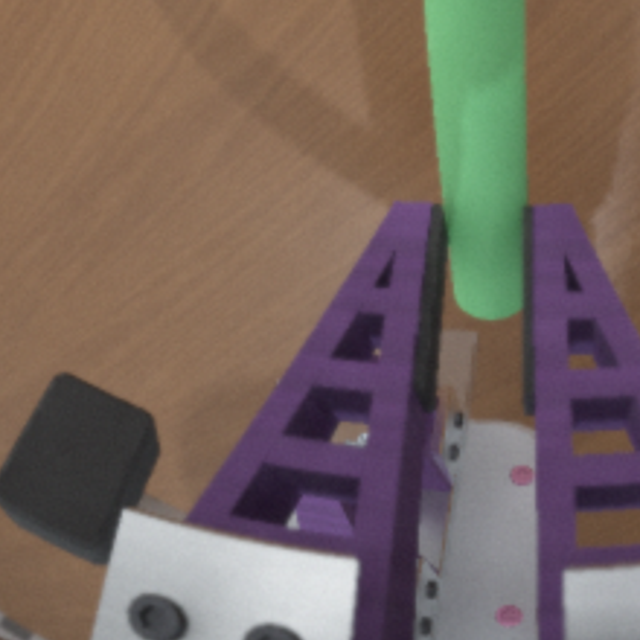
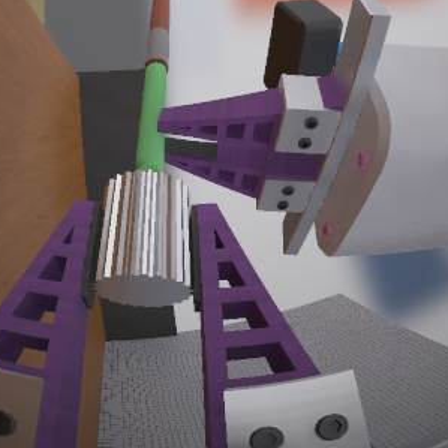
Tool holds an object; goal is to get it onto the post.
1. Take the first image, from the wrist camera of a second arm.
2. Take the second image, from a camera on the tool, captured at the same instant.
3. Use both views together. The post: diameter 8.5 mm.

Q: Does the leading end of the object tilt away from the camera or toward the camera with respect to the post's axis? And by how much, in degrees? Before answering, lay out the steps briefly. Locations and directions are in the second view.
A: Leading end at (147, 194)
20 mm back along its center line: (142, 282)
If it were straight, that would be at (142, 279)
The difference has a component of 3.3 px away from the camera
At about 2.39 px/mm, that's 3.3 / 2.39 = 1.4 mm
Its rear end leans asin(1.4 / 20) = 4° that way, so its leading end points toward the camera
=> 4° toward
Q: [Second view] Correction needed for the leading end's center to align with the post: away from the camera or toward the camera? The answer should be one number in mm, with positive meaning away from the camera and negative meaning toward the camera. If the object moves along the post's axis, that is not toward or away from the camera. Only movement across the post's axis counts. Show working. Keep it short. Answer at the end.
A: The second view: leading end at (147, 194), post at (149, 170)
The first view: leading end at (327, 399), post at (492, 298)
Let g be the gap along the axis, d the offset away from the second view's camera, and s the offset to the right in the second view
s ≈ -0.1 mm
In the second view it looks 5.2 mm out along the axis: 0.74 g + 0.68 d = 5.2
In the first view it looks -24.4 mm across the axis (right is positive): 1.0 d - 0.07 s = -24.4
Solving: g = 29.5 mm, d = -24.4 mm
=> 24.4
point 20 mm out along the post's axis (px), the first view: (499, 379)
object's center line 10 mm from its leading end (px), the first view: (344, 428)
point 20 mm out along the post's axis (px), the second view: (145, 223)
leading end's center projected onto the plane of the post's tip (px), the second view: (153, 107)
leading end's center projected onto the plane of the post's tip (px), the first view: (283, 284)
